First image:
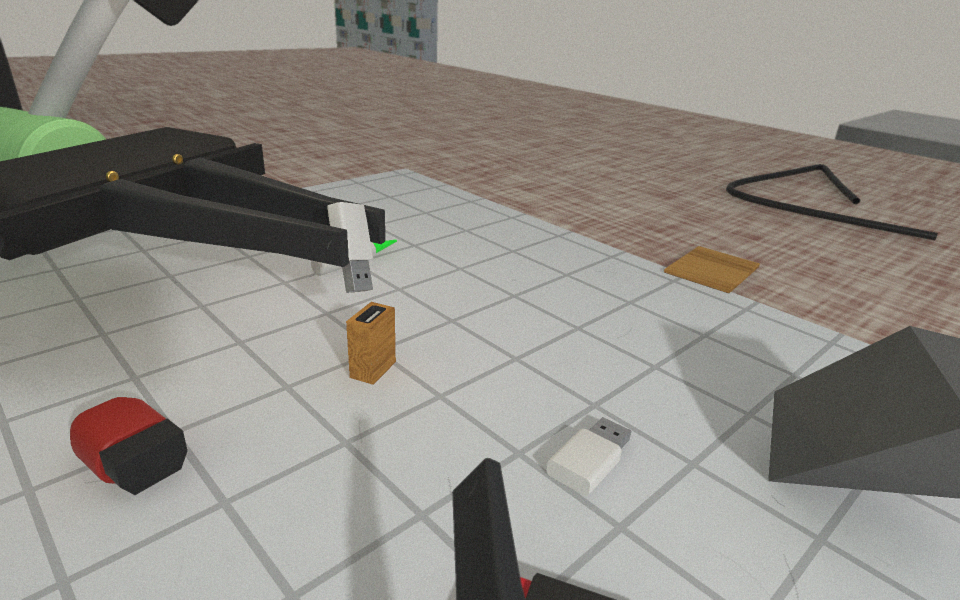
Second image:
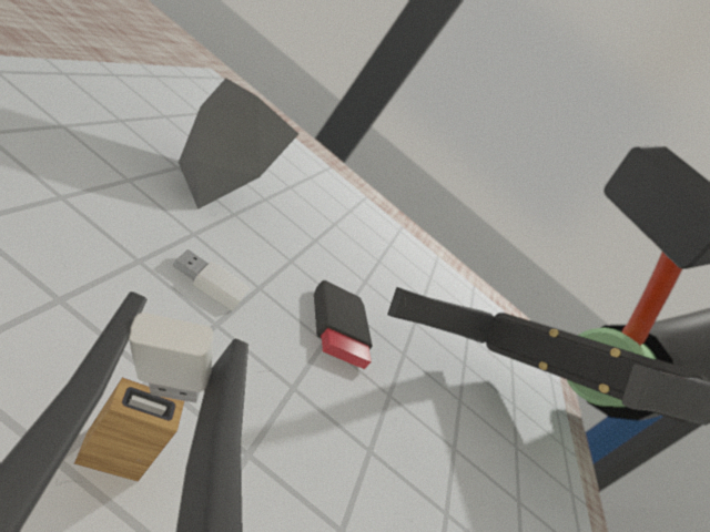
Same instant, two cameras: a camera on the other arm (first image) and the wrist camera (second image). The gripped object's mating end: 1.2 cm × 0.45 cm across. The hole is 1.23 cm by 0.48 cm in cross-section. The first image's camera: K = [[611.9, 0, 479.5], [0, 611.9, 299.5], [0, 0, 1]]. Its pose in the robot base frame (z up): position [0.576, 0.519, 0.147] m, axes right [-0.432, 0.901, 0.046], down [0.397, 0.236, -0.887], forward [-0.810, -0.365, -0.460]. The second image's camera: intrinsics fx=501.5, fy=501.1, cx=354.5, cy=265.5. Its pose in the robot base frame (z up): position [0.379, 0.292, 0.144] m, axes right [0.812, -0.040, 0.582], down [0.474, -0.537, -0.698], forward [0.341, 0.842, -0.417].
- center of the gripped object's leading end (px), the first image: (359, 291)
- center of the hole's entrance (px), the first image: (371, 314)
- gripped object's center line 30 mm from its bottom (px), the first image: (347, 215)
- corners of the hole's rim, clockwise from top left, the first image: (357, 319), (373, 306), (383, 308), (368, 322)
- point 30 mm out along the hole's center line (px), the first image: (368, 244)
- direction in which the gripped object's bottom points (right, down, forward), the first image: [0.16, 0.99, 0.00]
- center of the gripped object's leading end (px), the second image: (176, 391)
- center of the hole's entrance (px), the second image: (149, 403)
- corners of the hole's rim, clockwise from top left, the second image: (130, 389), (172, 404), (168, 418), (125, 403)
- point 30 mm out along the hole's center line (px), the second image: (198, 334)
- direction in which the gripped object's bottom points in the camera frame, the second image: [-0.25, 0.55, 0.79]
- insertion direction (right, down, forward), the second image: [-0.58, 0.70, 0.42]
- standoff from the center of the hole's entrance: 11.1 mm
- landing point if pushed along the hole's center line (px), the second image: (158, 415)
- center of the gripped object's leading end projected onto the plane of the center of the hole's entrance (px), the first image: (361, 316)
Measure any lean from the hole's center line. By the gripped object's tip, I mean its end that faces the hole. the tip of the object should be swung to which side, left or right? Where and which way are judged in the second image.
left
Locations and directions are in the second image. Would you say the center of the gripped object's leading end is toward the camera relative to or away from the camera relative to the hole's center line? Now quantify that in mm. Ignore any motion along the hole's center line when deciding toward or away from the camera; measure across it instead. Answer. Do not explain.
toward, 1.6 mm
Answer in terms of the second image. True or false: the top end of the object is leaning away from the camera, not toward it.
False
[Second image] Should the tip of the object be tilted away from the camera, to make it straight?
No
